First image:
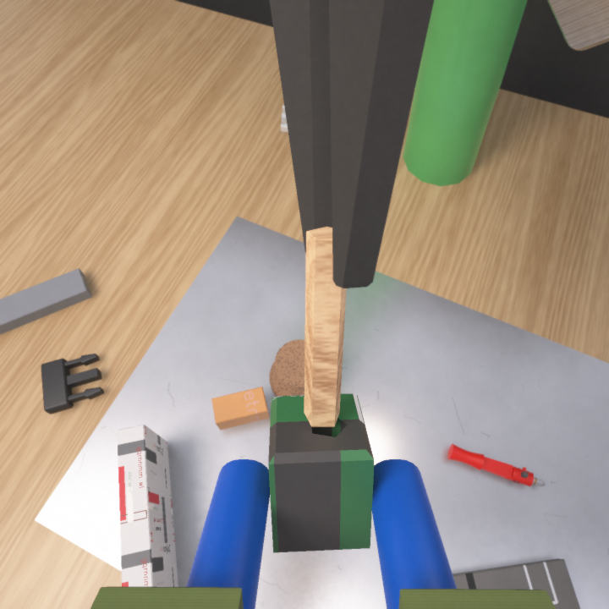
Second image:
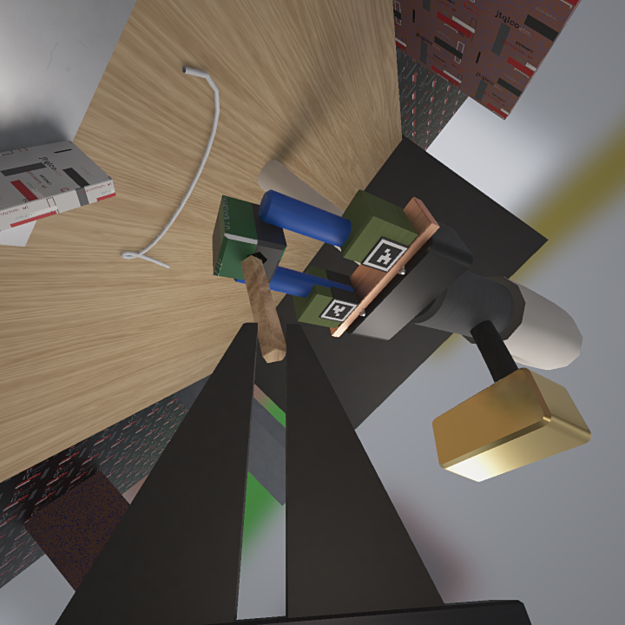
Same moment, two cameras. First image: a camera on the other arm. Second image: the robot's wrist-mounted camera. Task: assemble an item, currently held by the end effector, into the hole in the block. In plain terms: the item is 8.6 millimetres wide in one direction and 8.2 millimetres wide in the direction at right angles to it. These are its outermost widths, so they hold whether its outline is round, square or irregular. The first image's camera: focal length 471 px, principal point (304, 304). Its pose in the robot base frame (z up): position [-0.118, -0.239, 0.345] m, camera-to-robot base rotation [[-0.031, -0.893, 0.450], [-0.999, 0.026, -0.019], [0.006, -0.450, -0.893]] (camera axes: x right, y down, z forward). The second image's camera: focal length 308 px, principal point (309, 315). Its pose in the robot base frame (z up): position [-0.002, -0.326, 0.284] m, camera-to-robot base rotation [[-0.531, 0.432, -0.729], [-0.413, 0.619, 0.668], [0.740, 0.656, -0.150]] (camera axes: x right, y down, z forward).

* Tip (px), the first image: (322, 417)
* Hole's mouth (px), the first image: (327, 425)
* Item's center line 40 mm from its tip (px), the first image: (327, 259)
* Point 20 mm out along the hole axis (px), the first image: (327, 349)
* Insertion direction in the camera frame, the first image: [0.02, 0.93, 0.37]
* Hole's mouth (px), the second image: (256, 260)
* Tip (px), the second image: (251, 263)
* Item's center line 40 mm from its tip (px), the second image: (271, 342)
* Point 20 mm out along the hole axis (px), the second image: (261, 295)
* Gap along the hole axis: 1.0 mm
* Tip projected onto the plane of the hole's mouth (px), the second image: (250, 261)
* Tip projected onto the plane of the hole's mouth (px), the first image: (322, 420)
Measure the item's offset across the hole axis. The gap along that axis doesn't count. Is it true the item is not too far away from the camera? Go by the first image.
No
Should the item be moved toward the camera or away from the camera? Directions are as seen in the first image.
toward the camera
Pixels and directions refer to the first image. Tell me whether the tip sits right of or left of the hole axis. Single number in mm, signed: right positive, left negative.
-1.3
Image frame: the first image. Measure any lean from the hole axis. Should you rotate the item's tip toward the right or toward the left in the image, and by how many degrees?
Toward the right, 2°
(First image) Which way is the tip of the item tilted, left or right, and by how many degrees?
Left, 2 degrees
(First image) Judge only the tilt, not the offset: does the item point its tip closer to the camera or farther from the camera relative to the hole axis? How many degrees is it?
Farther, 4°
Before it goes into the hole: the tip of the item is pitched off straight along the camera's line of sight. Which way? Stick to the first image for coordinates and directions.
Away from the lens
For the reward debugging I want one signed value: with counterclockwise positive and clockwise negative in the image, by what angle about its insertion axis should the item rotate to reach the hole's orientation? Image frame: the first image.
-17°
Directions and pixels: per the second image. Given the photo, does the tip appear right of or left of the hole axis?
Left
